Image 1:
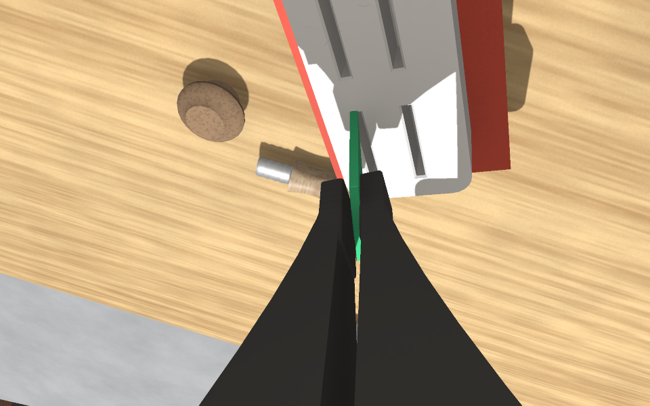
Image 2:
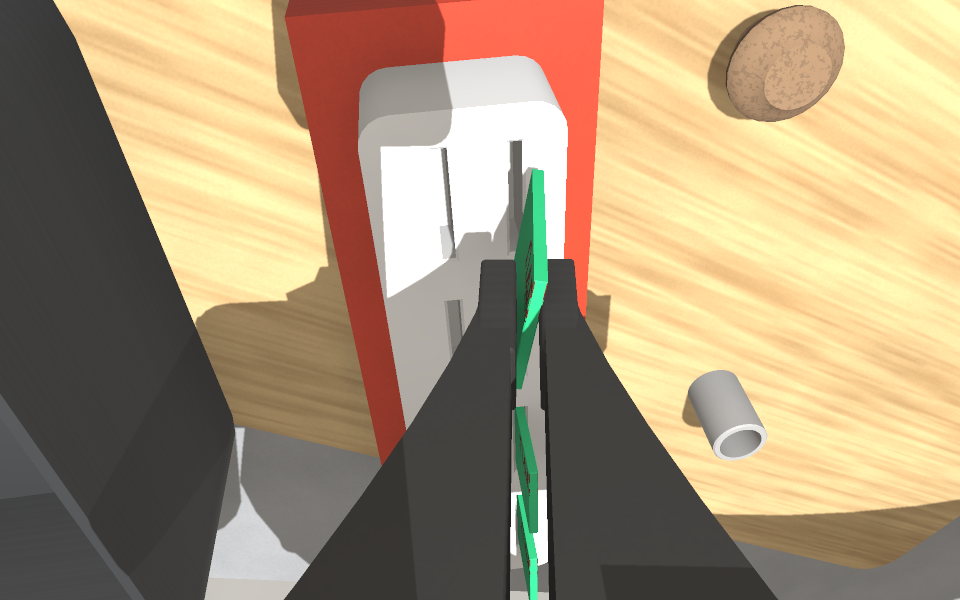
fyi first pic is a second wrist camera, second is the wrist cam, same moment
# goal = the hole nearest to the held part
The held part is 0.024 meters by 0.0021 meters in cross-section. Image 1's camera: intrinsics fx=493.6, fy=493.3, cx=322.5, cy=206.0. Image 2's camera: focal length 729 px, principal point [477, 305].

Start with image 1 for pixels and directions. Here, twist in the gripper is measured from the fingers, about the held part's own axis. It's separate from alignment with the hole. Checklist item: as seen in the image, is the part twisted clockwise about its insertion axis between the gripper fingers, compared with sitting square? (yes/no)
Yes
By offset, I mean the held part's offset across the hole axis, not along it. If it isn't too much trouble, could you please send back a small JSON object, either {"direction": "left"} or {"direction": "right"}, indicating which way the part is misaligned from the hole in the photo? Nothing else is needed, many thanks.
{"direction": "left"}
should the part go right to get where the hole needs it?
yes
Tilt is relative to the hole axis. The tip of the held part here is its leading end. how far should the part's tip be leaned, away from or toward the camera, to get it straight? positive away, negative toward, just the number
-5°
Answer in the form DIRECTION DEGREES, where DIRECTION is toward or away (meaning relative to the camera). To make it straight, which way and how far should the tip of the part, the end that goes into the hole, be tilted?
toward 5
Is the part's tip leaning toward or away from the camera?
It's leaning away from the camera.
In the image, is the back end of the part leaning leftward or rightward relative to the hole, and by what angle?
Rightward, 8°
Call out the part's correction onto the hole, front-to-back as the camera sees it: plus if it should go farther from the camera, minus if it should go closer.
+2.3 mm
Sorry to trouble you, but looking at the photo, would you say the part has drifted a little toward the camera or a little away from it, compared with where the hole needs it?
toward
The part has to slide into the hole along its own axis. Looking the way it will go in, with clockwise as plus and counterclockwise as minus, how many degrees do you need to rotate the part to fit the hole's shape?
-10°
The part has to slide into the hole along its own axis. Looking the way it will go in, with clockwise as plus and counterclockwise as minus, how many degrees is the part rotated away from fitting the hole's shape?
+10°
